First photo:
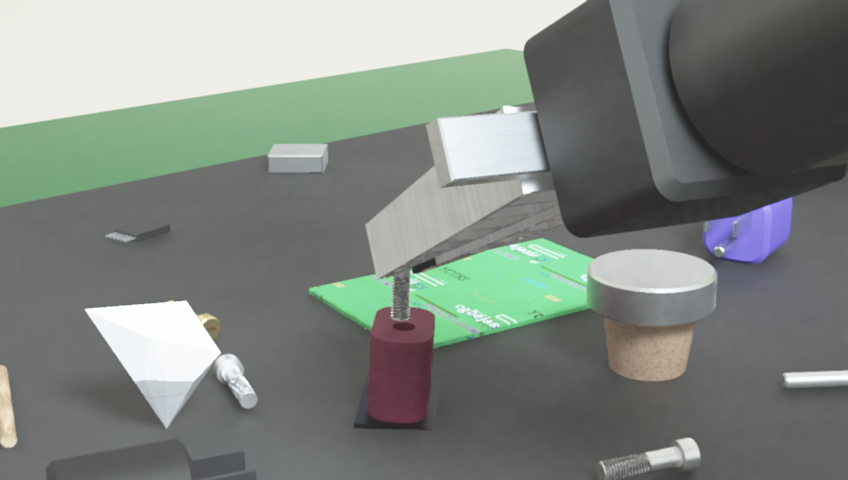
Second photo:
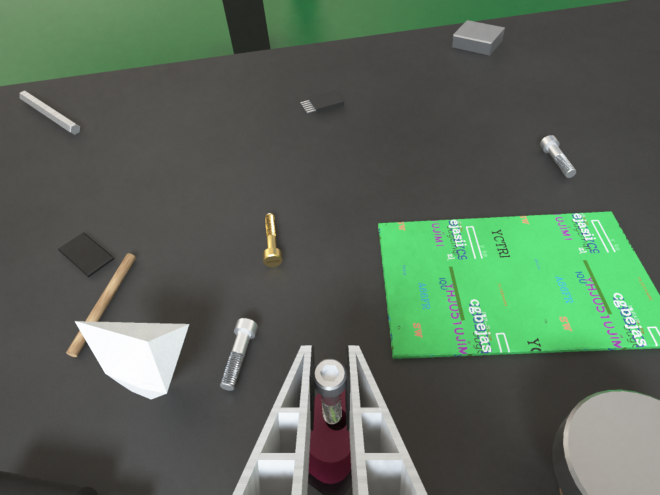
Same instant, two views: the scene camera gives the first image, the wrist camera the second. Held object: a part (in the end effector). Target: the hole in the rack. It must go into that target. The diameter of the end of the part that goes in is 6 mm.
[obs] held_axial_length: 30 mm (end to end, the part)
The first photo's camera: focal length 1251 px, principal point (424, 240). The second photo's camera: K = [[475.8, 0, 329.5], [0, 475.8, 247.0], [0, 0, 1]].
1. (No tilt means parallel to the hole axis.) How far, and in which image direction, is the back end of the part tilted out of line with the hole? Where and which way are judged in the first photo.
2° to the left

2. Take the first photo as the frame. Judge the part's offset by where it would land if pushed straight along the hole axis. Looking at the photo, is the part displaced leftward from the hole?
Yes

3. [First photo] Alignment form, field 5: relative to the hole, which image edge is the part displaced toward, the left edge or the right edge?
Left edge
